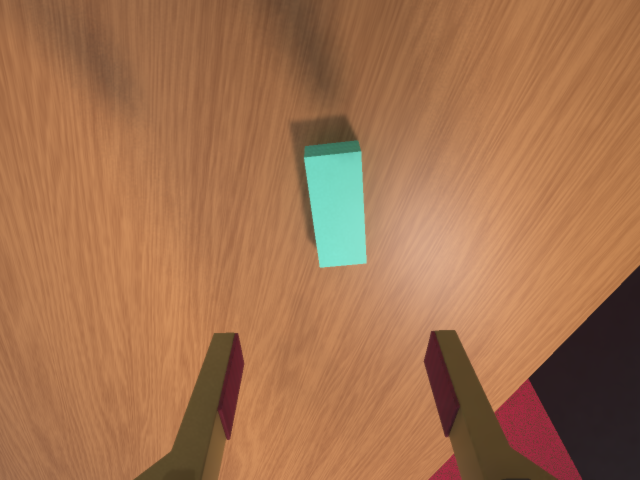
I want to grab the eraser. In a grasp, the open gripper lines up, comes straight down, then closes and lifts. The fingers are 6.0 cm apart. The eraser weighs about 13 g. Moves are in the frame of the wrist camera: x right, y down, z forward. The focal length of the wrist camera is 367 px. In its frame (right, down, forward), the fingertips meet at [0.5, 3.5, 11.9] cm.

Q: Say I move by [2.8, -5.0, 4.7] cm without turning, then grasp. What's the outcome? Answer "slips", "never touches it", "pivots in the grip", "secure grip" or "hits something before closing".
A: hits something before closing

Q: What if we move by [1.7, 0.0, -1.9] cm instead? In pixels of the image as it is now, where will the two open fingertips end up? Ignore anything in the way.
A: [288, 369] and [510, 367]

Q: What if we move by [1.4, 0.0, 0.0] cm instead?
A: [284, 348] and [469, 346]

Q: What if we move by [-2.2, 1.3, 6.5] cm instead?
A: [226, 336] and [346, 335]

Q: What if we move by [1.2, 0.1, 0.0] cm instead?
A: [280, 351] and [465, 349]
